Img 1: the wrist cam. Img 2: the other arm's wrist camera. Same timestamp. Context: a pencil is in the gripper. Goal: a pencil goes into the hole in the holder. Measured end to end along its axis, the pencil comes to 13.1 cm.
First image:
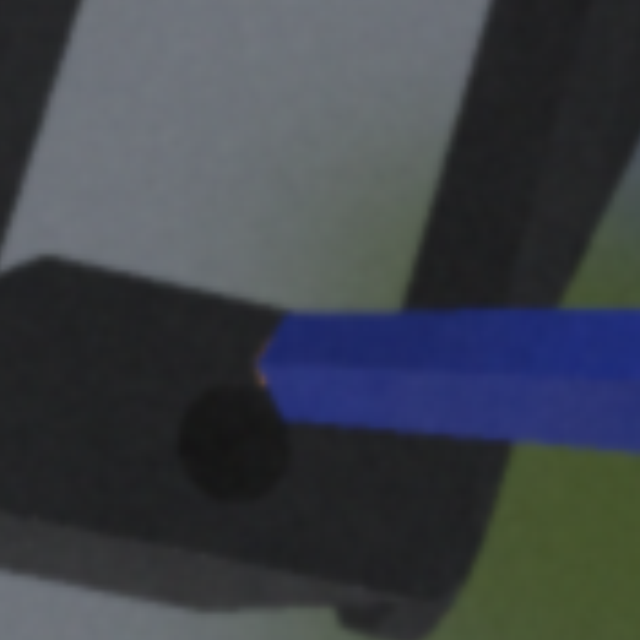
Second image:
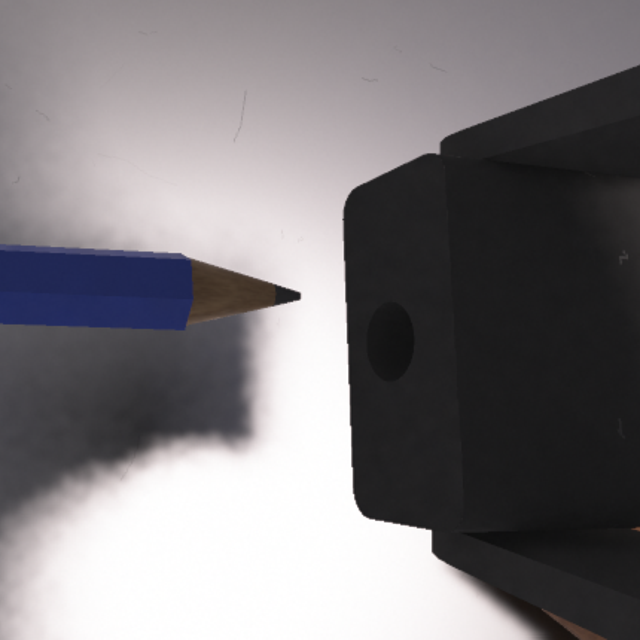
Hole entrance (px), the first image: [234, 443]
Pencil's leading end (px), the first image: [256, 364]
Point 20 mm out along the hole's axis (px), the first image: [332, 422]
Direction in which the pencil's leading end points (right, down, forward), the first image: [-0.25, 0.05, 0.97]
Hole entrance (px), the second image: [389, 341]
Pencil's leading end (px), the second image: [300, 296]
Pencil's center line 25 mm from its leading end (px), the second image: [58, 285]
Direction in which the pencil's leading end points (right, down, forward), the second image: [0.98, 0.04, 0.17]
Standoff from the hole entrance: 13.1 mm
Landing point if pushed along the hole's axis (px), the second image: [409, 303]
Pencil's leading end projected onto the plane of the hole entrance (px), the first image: [196, 380]
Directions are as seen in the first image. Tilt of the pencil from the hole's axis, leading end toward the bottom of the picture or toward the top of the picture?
Up
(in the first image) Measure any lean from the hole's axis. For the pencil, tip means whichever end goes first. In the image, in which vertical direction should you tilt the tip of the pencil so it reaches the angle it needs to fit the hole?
Down
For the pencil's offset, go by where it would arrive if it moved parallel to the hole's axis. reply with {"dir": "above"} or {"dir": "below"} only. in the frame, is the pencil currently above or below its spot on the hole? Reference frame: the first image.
{"dir": "above"}
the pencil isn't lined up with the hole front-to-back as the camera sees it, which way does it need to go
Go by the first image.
back, away from the camera
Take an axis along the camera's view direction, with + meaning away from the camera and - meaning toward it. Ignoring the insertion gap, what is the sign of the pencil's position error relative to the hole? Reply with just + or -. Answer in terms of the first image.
-
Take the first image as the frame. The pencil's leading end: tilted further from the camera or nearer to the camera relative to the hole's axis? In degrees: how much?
Further, 3°
